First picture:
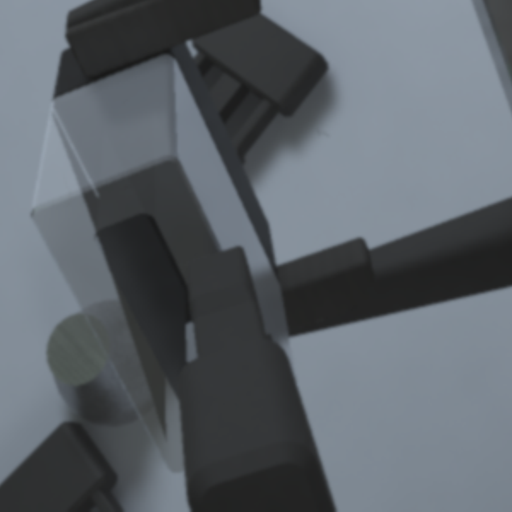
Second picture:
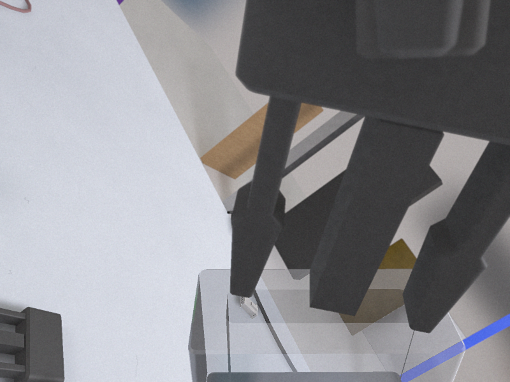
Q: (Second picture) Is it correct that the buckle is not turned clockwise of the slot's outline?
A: No

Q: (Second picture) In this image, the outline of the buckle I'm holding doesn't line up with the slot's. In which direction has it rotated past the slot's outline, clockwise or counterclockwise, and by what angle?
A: Clockwise, 6°.

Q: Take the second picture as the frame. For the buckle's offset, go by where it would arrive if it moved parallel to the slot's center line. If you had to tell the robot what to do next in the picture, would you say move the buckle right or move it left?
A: I'd say move it left.

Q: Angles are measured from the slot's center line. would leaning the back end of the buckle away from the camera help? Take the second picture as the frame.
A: yes

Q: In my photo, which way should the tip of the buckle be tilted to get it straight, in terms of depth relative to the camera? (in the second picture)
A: Toward the camera

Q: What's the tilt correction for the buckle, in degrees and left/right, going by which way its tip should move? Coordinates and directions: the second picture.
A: 10° right

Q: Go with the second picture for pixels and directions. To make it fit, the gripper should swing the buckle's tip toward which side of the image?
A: Right

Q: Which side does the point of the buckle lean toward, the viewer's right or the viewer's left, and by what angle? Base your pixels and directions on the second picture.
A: The viewer's left, 10°

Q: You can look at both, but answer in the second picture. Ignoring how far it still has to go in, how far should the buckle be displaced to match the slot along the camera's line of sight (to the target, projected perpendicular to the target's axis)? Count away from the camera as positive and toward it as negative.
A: +8 mm

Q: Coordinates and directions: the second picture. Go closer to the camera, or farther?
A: Farther.

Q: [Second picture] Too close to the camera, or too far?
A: Too close.
